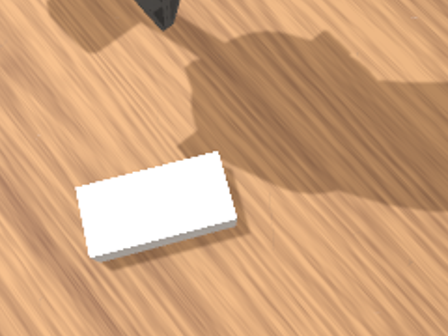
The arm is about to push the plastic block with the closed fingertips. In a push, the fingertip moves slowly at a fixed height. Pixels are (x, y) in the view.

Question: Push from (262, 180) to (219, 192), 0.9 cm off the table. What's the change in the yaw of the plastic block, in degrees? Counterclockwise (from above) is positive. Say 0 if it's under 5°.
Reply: 0
